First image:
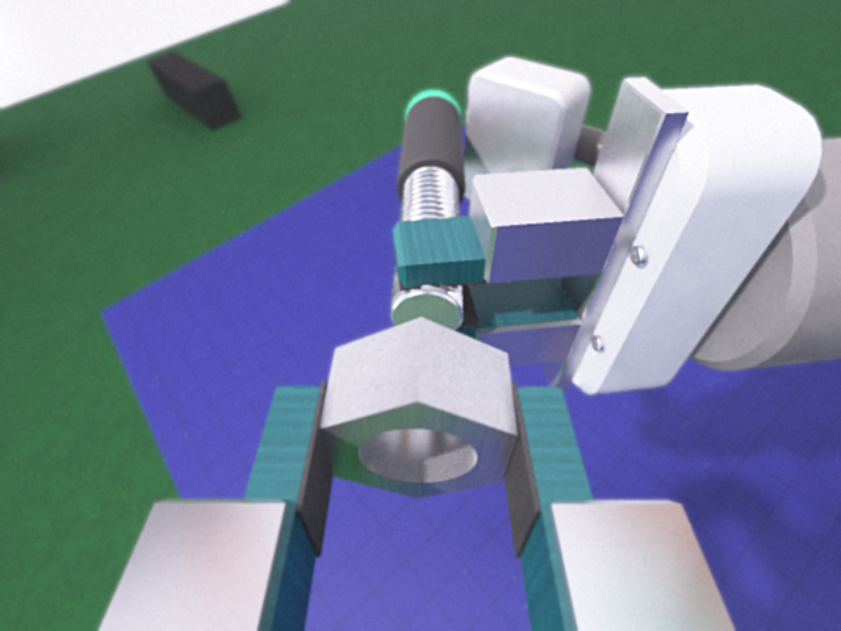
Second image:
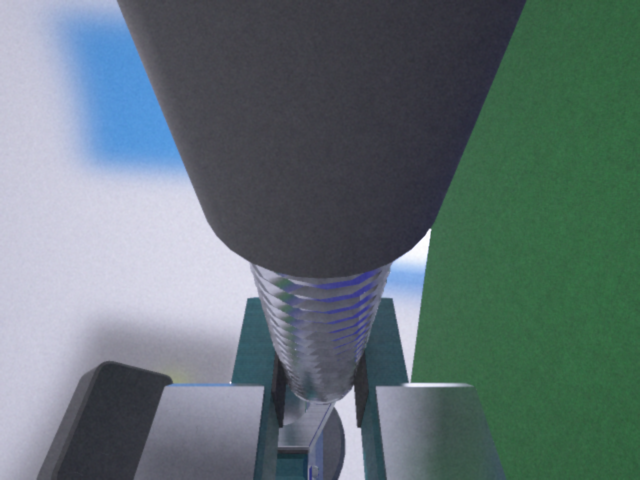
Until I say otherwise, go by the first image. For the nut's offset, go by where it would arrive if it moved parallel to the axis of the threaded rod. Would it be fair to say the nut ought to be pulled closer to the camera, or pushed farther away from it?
pushed
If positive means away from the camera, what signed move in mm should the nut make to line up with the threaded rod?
+13 mm
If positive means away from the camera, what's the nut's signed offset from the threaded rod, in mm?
-13 mm
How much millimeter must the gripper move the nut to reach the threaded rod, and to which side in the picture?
1 mm to the right
